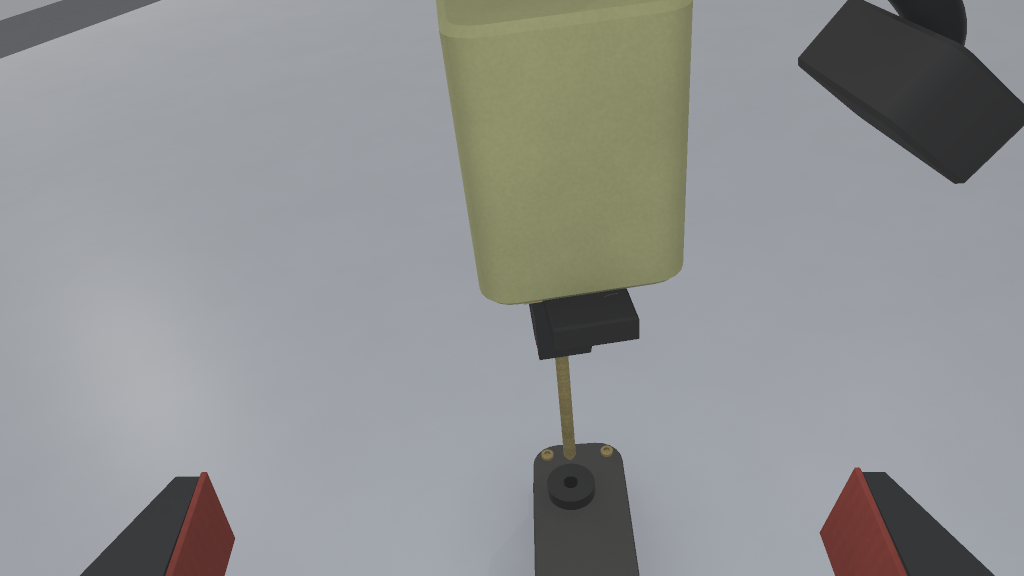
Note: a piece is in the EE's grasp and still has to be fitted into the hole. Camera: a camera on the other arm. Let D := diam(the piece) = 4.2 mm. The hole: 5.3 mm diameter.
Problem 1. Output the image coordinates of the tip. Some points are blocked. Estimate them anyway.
(570, 458)
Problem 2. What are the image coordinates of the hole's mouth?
(570, 482)
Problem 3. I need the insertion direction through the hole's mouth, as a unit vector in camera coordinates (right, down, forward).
[0.10, 0.81, 0.58]
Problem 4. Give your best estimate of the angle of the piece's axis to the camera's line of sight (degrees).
41
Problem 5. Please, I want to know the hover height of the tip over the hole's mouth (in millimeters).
9
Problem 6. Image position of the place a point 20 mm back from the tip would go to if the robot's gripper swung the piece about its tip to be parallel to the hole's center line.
(566, 418)
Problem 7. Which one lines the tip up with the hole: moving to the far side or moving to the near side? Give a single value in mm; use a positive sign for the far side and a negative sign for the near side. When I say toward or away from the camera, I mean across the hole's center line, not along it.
-3
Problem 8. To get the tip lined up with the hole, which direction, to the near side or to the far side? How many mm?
3 mm to the near side
